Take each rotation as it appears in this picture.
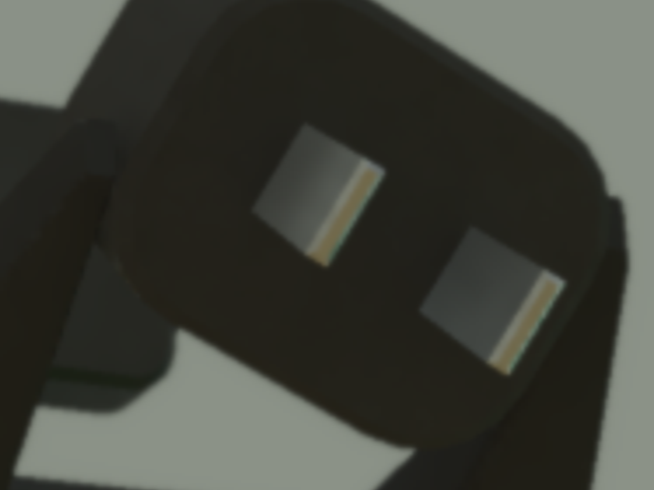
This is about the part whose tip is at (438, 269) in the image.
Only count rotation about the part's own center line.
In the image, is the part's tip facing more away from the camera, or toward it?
Toward
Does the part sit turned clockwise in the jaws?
Yes
